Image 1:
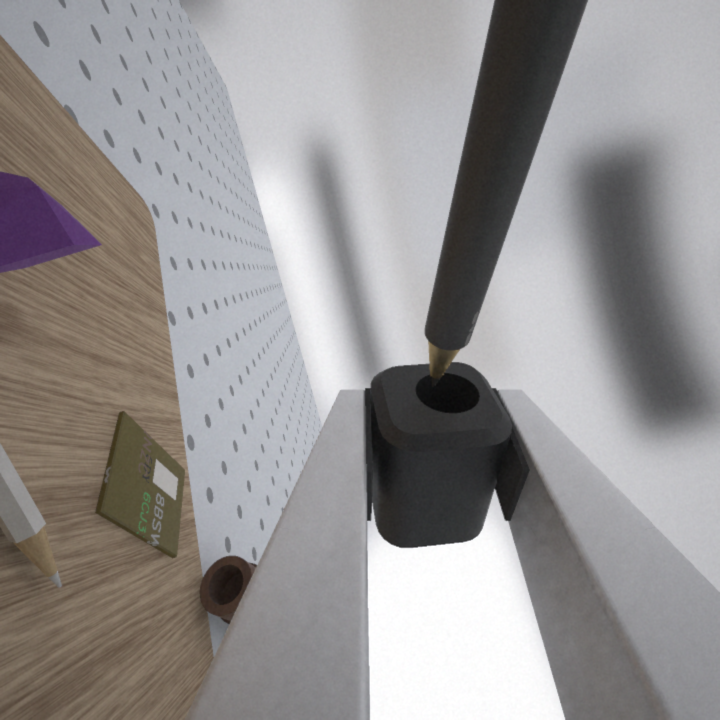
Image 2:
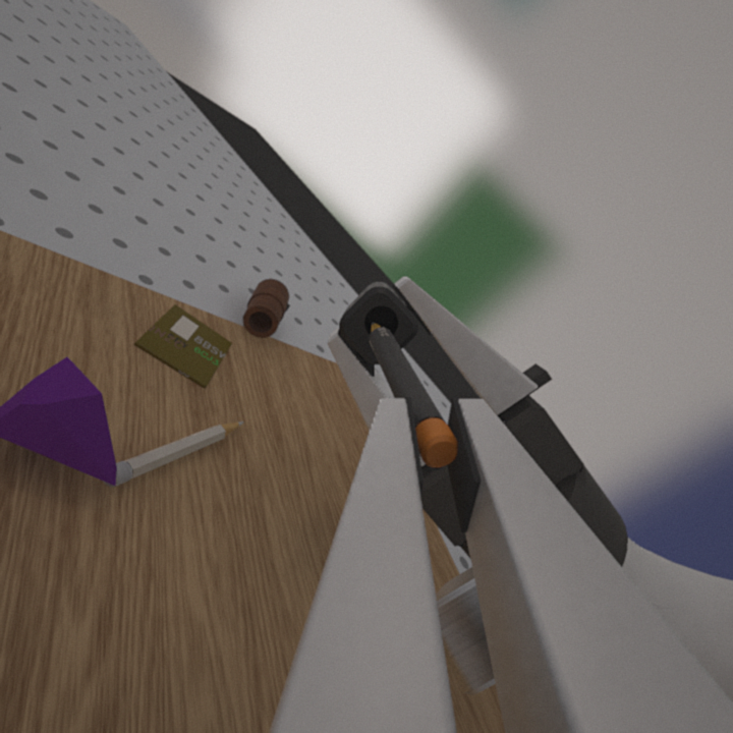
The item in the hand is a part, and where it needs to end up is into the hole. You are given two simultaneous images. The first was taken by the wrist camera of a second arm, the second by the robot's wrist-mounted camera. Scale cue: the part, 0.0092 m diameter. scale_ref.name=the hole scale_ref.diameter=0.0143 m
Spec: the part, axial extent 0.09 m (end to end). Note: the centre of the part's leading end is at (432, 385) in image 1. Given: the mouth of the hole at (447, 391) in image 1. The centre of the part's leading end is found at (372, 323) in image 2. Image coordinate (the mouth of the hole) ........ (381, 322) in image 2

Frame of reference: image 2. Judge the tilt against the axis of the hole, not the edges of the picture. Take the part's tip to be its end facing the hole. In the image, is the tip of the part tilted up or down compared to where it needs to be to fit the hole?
up
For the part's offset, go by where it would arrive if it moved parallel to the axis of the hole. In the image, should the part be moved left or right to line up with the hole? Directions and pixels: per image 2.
Right
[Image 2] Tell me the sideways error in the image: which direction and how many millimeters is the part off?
Left, 3.6 mm
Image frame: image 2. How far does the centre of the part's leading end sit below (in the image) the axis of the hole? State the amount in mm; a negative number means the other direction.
+0.2
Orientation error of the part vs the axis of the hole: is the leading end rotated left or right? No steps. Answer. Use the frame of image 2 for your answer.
Left
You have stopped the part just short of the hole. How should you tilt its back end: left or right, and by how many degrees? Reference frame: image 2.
Left, 10.5°
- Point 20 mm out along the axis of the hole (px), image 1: (459, 313)
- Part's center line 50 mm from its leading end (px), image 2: (400, 376)
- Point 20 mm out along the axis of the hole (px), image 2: (382, 330)
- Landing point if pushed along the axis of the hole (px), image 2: (372, 323)
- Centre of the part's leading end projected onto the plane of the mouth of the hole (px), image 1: (432, 386)
